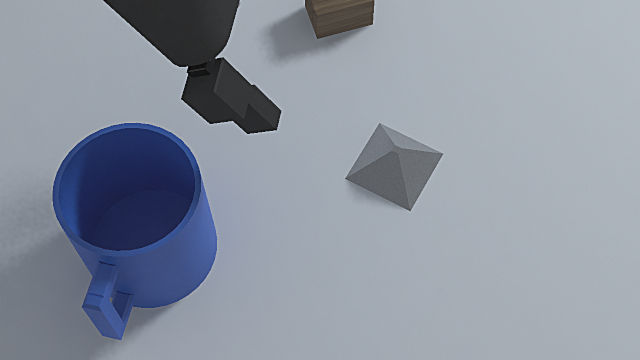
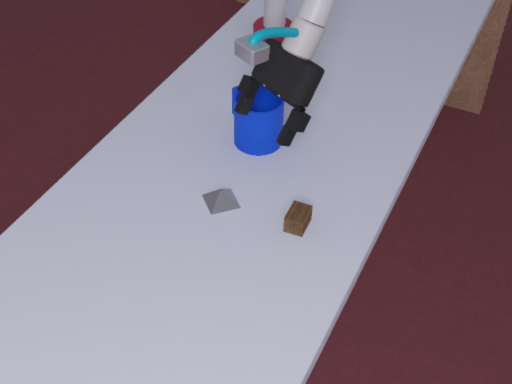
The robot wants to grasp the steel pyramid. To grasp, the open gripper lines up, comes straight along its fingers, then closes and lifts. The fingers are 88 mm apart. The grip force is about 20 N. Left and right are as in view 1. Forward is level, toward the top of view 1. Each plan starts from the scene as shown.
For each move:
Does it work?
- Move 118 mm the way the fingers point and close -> No
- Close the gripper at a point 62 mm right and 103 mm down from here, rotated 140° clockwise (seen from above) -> No
